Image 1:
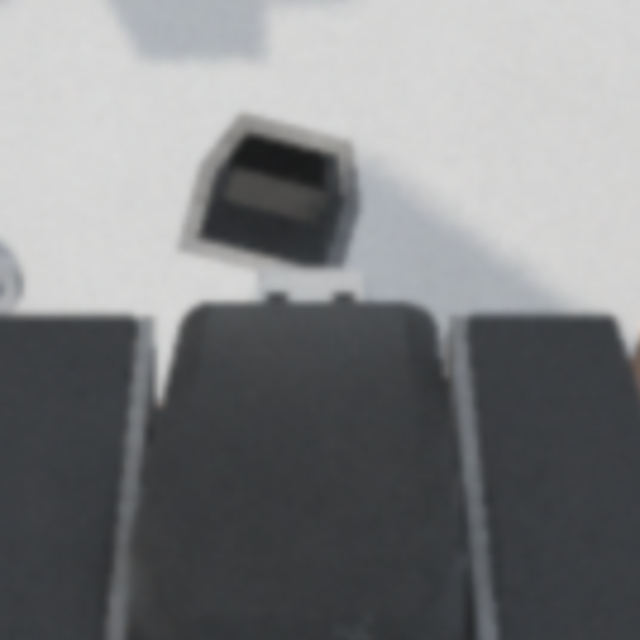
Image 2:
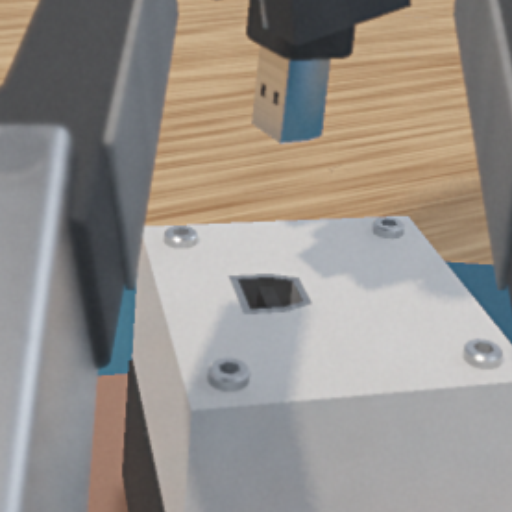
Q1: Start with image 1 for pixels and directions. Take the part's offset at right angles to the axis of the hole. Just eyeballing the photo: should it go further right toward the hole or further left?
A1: It should go further left.
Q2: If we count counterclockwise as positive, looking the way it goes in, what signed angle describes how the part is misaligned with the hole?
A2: 15°
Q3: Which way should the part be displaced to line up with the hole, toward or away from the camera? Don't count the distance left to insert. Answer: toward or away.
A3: toward
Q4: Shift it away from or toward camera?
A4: Toward
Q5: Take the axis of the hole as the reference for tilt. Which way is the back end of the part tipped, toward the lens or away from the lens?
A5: Toward the lens
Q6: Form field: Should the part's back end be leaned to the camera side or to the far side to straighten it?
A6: The back end should be leaned 2° to the far side.
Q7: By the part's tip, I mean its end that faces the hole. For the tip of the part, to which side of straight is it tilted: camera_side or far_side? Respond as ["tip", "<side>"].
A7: ["tip", "far_side"]
